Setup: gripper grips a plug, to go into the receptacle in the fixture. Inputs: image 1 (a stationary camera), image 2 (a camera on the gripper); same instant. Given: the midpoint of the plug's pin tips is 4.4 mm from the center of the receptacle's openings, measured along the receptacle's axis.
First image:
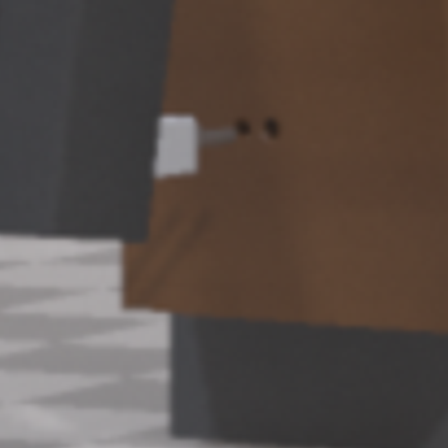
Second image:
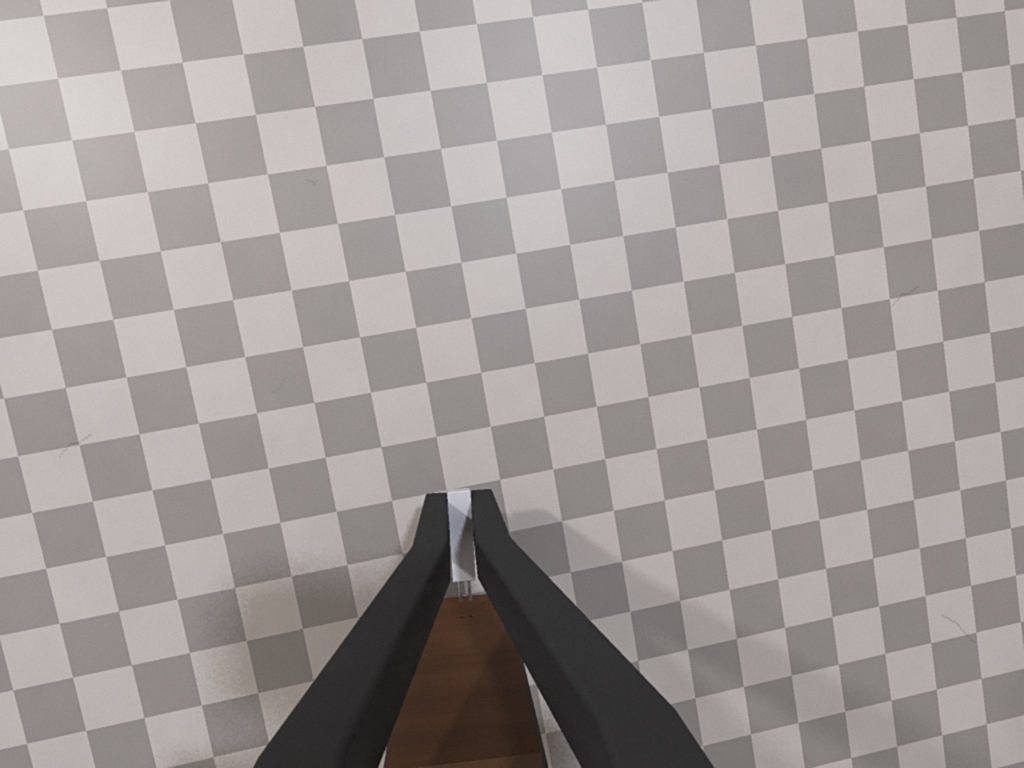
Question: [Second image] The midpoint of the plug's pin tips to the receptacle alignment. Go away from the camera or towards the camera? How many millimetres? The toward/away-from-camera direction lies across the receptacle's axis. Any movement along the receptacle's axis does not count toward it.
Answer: 0.0 mm
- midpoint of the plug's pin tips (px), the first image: [215, 134]
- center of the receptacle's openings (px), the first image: [255, 129]
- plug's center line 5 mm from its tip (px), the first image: [170, 141]
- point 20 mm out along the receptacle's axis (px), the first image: [70, 154]
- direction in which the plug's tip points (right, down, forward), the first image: [0.70, -0.12, 0.71]
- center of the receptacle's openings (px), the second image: [466, 616]
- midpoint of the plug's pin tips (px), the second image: [465, 600]
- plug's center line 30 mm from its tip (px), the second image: [458, 492]
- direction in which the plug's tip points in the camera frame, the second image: [0.06, 1.00, 0.07]
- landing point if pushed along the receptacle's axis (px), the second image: [466, 616]
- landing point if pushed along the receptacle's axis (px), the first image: [255, 129]
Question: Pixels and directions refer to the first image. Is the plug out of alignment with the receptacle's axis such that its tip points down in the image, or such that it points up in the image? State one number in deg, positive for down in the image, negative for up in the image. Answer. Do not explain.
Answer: -0.2
